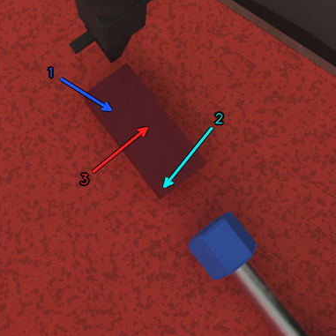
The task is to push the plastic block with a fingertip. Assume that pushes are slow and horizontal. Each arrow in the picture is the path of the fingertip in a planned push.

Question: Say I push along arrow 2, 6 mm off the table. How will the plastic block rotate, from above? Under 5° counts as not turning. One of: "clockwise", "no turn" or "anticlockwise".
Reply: clockwise
